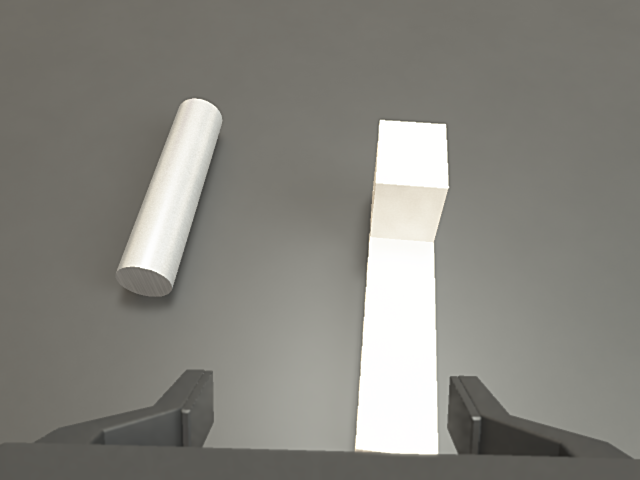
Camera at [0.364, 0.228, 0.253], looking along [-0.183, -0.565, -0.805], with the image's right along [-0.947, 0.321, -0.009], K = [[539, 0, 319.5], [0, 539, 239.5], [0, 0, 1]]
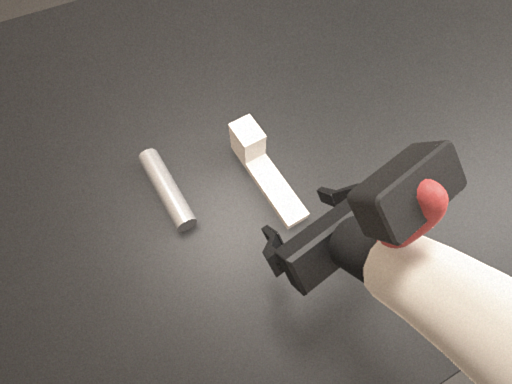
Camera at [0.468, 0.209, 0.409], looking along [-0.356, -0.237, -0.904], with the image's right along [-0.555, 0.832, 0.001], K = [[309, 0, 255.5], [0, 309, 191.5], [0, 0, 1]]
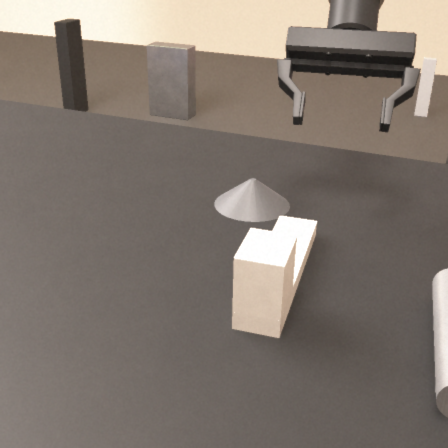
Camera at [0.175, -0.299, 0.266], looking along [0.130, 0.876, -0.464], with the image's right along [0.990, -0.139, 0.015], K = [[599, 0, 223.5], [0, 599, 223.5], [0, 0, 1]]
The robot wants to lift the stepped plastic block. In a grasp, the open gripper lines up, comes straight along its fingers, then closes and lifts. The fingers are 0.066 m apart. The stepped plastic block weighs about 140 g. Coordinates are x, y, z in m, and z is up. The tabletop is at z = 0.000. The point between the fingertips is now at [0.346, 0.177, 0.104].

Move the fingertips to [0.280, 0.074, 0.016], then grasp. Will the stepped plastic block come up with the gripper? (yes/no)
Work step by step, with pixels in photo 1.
Open fingertips: [319, 241] and [441, 243]
Their height above the table: 0.016 m
Way in: clear.
The fingers overlap it by 0.006 m from their tips.
Width at the pads: 0.034 m
Once gripped, the pads press on it head-on.
Weight: about 140 g
Center of mass: [402, 244]
The pads can hold that.
Answer: yes
